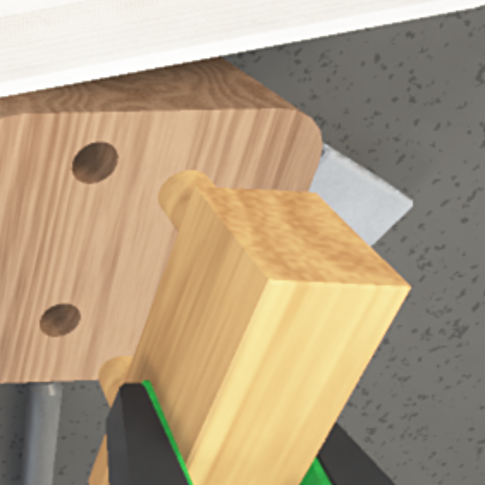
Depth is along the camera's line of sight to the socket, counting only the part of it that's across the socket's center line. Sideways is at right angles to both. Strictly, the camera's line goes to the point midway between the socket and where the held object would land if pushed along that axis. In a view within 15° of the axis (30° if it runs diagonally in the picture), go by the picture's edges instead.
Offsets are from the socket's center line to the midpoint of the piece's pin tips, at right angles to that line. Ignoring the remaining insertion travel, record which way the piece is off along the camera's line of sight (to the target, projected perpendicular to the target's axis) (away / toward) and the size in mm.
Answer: Toward, 6.2 mm
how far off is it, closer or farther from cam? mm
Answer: closer, 6.2 mm
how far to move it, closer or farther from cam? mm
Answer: farther, 6.2 mm
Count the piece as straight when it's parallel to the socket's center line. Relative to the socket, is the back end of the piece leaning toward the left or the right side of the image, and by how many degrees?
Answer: Toward the left side, 5 degrees
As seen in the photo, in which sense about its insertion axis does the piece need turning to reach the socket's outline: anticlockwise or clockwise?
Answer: anticlockwise
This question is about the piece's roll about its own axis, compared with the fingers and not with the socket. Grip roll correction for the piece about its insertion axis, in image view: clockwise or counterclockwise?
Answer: counterclockwise
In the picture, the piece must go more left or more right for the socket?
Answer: More left
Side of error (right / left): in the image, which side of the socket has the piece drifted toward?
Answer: Right
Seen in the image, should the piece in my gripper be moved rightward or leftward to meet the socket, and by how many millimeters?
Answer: Leftward, 5.8 mm
